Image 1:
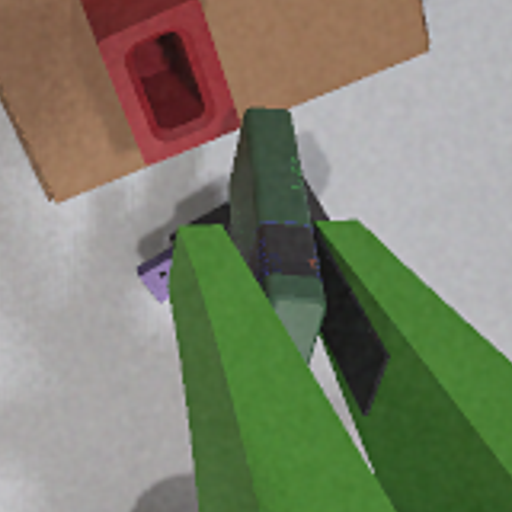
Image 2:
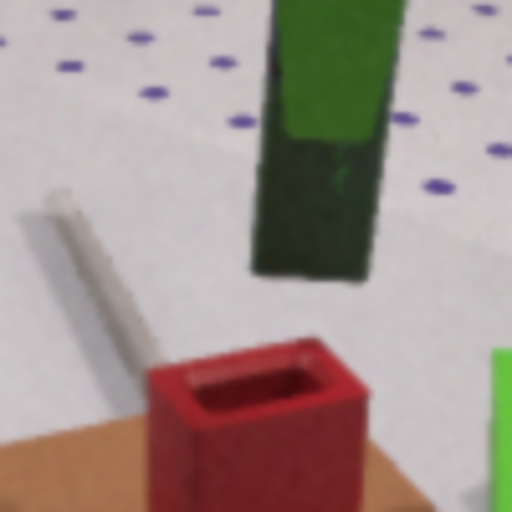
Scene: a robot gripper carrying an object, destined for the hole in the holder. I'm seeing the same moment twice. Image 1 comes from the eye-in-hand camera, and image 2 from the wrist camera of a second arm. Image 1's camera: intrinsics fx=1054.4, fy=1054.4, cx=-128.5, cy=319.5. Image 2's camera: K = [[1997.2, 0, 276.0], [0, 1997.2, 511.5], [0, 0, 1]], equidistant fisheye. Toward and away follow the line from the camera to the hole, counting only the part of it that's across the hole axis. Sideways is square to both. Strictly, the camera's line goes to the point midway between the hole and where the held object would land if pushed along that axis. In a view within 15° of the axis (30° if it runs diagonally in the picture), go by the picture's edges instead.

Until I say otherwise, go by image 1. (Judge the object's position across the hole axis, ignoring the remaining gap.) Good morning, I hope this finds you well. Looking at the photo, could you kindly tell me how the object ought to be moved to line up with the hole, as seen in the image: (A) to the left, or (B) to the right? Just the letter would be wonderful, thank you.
A

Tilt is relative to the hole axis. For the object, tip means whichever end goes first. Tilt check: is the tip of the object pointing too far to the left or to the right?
right

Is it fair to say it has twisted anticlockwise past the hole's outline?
No

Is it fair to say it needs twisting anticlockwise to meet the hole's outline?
Yes

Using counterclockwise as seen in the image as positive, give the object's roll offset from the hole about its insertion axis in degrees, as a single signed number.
-25

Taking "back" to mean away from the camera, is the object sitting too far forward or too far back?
too far back
